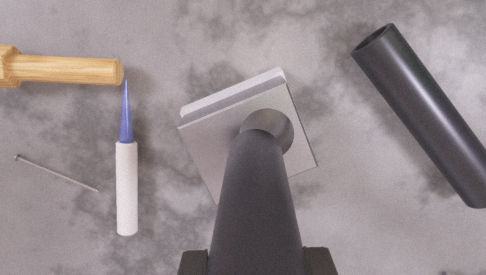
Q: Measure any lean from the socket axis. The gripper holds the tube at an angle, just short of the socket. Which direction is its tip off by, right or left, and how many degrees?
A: Right, 2 degrees

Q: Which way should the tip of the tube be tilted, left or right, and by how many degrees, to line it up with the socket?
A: Left, 2 degrees

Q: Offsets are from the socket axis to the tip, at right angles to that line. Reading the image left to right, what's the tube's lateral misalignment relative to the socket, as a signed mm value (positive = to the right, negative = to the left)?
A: -8 mm

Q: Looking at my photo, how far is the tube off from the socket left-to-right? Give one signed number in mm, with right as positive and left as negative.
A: -8 mm

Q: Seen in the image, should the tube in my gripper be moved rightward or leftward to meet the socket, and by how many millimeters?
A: Rightward, 8 mm

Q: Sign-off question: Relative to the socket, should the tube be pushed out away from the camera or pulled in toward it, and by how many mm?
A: In toward the camera, 6 mm
